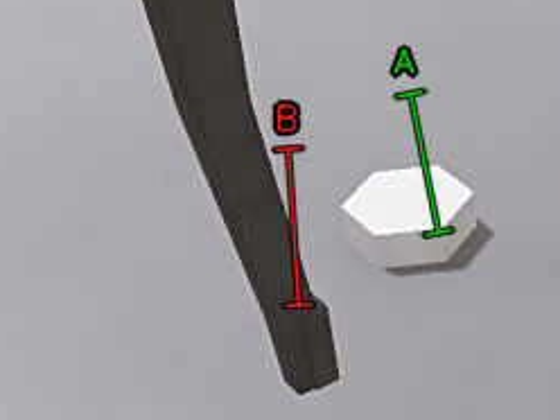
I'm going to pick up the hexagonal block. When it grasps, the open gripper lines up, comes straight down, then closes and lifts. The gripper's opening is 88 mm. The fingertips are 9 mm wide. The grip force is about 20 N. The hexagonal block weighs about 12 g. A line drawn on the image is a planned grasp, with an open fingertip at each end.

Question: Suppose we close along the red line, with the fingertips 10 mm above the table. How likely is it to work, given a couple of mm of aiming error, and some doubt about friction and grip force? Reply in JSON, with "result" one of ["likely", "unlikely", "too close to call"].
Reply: {"result": "unlikely"}
